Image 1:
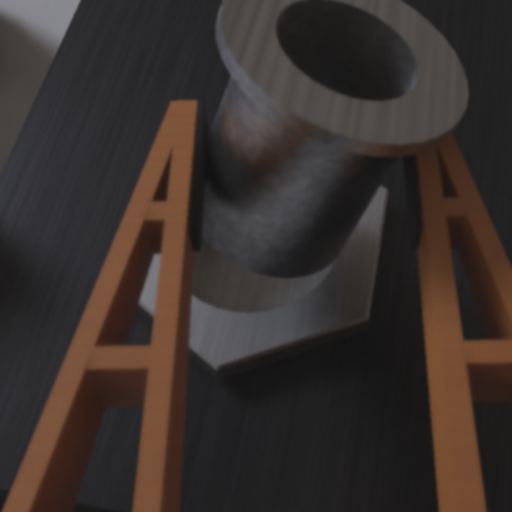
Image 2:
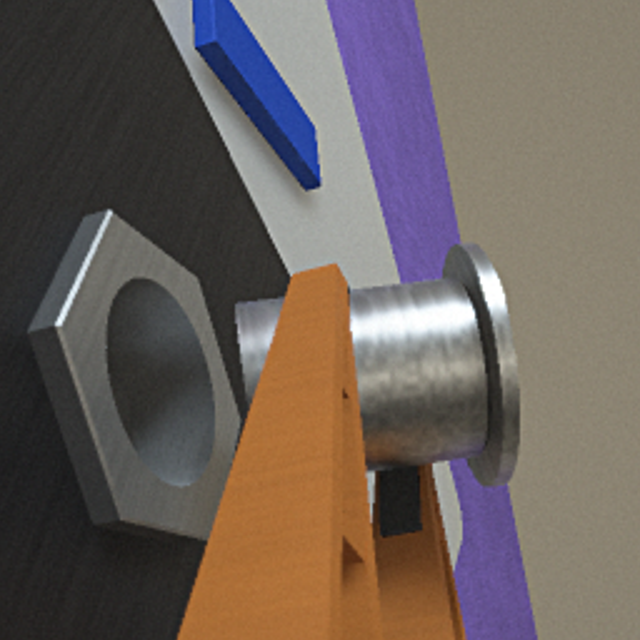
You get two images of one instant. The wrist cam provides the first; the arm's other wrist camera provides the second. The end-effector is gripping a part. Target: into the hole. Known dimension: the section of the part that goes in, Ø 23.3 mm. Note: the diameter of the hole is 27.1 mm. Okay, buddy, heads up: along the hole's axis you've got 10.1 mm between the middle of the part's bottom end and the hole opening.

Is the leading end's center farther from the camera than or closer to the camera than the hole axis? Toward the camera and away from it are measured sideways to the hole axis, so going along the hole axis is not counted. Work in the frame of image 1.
closer
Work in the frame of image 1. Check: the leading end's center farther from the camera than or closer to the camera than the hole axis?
closer
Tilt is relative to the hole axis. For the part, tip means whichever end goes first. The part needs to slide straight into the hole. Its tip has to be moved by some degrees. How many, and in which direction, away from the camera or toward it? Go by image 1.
8 degrees, away from the camera.
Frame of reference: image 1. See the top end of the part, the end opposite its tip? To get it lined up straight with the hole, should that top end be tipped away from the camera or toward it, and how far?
Toward the camera, 8 degrees.
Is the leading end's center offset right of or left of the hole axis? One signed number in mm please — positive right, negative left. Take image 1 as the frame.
+3
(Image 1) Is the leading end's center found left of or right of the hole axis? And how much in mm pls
3 mm right
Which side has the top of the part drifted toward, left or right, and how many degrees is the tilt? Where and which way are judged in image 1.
Right, 21°
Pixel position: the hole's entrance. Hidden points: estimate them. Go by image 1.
(251, 230)
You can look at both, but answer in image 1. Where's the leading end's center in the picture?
(269, 210)
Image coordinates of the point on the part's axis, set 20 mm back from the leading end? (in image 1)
(318, 109)
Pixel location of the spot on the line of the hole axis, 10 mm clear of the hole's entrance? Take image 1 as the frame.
(248, 194)
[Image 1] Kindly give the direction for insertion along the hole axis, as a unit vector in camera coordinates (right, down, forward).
[0.00, 0.59, 0.81]
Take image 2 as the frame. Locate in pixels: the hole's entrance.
(166, 381)
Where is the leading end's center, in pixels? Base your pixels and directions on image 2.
(247, 395)
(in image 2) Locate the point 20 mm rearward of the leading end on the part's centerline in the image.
(404, 374)
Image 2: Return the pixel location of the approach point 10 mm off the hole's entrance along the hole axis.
(237, 364)
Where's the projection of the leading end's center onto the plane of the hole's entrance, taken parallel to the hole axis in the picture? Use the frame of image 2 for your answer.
(175, 411)
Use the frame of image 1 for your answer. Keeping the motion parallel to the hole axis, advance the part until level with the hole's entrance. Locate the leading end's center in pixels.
(271, 246)
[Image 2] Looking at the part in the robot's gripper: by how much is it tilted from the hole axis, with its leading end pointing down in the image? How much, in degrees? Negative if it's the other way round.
-5
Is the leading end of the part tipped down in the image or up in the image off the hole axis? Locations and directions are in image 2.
up
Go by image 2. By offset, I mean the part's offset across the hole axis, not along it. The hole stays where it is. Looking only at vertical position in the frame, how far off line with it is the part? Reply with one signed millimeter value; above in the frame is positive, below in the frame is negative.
-4 mm
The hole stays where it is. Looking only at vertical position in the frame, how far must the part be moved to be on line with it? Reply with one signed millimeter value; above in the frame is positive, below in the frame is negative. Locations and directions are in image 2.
+4 mm
